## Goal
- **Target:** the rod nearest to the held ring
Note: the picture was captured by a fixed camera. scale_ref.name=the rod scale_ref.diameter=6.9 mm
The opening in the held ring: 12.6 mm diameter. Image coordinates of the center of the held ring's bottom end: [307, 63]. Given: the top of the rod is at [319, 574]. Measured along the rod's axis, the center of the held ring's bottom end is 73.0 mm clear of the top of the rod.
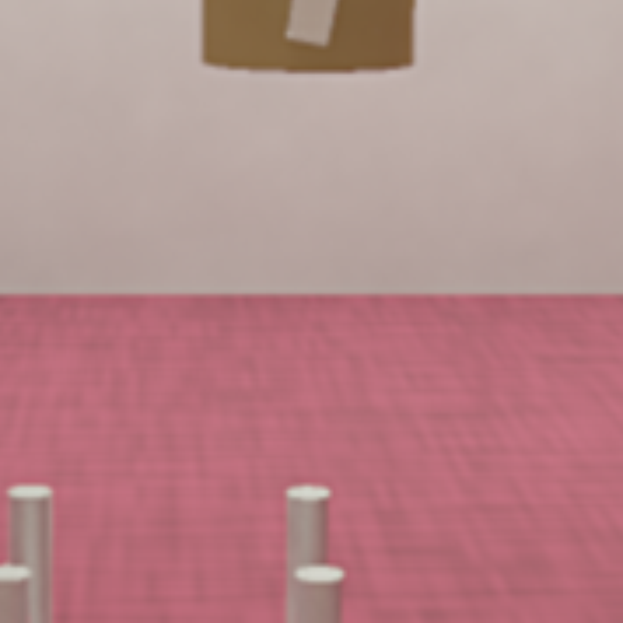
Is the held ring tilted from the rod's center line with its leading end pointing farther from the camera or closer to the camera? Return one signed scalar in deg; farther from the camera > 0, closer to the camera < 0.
-0.2
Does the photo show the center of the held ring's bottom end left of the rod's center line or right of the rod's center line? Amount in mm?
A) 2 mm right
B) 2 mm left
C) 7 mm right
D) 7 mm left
B
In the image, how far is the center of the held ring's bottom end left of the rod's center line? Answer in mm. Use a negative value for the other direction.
2
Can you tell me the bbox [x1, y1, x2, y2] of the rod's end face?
[295, 567, 343, 581]
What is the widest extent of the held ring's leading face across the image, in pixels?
213
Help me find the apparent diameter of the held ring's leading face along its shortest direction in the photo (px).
18
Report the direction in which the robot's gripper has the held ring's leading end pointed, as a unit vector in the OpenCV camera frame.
[-0.01, 0.99, 0.17]
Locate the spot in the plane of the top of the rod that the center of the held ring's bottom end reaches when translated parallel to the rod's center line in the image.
[301, 572]
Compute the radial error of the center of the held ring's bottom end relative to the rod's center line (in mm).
3
